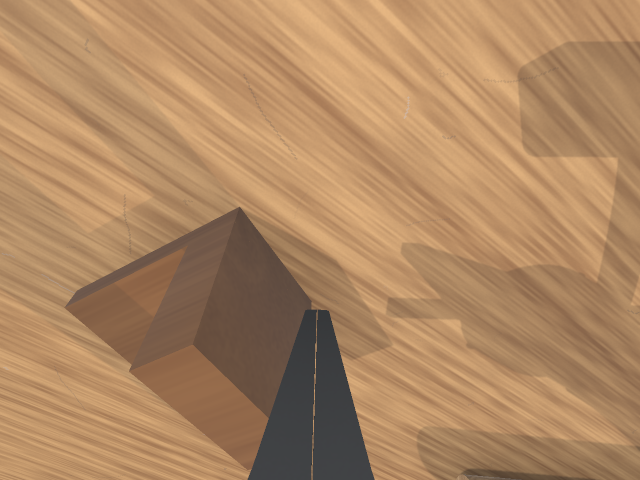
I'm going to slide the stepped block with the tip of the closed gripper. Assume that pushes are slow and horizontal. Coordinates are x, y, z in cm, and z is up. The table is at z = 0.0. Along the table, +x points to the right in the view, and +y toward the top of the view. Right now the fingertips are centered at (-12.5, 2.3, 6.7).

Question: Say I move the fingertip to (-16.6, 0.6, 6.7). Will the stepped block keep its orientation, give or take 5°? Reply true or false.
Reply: false

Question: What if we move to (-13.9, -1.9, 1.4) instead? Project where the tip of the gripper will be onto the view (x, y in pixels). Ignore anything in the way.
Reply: (287, 299)

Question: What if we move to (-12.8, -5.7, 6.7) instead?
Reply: (308, 471)

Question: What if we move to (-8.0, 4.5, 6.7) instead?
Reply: (500, 251)

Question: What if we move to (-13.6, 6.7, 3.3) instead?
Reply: (279, 115)

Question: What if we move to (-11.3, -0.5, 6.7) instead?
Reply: (355, 381)

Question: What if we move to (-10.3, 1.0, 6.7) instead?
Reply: (390, 348)

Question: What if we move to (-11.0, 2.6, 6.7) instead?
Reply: (371, 308)
